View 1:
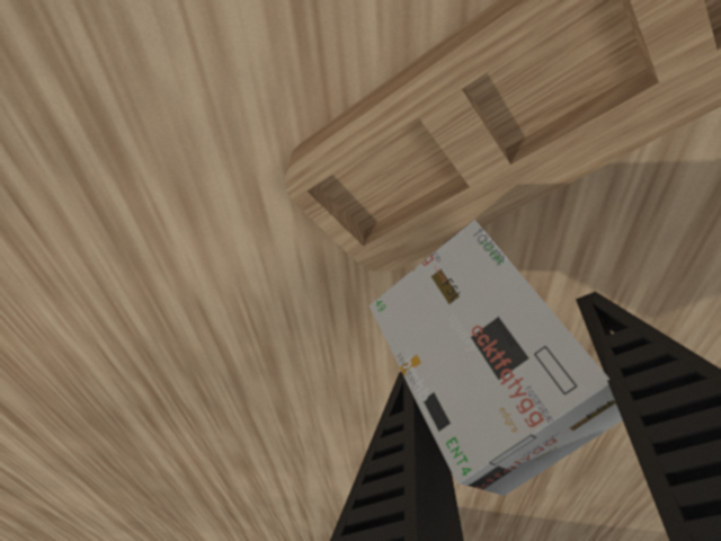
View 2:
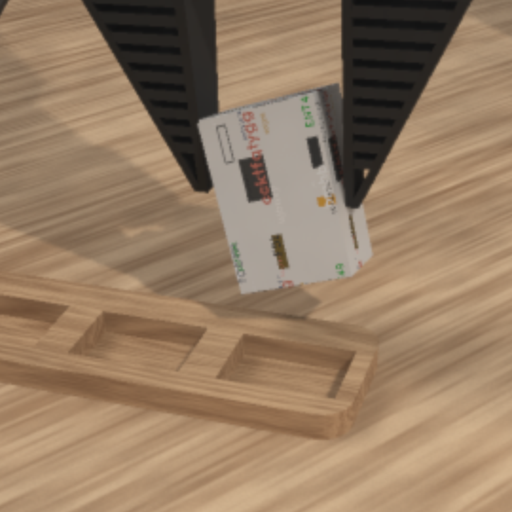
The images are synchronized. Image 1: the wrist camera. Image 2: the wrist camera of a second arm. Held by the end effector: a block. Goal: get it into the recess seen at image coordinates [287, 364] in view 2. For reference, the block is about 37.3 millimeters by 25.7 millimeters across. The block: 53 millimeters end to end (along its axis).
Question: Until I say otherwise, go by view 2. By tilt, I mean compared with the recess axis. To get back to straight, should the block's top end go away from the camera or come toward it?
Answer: Toward

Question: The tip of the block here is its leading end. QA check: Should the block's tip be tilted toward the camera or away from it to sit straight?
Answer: The tip should be tilted 17.2° away from the camera.

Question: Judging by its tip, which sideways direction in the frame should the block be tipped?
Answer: Left

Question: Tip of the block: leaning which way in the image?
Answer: Right

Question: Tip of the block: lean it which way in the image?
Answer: Left

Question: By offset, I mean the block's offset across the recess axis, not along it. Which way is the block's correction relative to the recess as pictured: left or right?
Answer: Left

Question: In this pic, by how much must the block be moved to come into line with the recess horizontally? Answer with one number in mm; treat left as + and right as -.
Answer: +6.8 mm

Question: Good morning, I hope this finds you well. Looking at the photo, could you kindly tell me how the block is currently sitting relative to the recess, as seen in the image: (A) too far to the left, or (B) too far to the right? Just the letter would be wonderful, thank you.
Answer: B

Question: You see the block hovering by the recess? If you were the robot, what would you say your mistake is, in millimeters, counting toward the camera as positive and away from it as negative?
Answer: -24.7 mm

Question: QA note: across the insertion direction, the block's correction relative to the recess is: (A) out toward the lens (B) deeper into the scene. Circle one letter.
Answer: A
